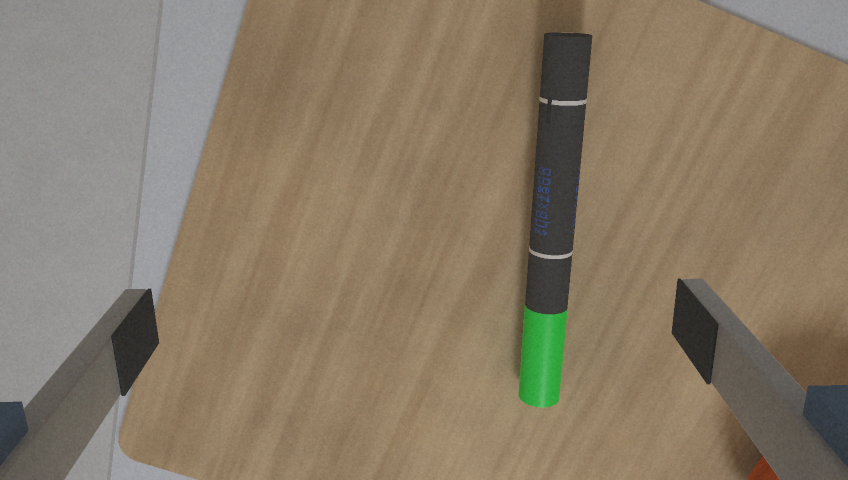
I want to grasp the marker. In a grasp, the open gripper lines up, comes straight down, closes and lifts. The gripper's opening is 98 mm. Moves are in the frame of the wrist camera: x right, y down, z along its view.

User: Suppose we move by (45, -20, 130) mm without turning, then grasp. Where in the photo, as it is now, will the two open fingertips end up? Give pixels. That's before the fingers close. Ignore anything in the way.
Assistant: (409, 224) and (682, 219)

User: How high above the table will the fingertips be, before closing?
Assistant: 14 mm

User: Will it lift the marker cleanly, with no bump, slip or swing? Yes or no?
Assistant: No

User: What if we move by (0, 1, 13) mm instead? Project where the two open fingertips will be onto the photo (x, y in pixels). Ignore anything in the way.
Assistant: (177, 316) and (653, 307)
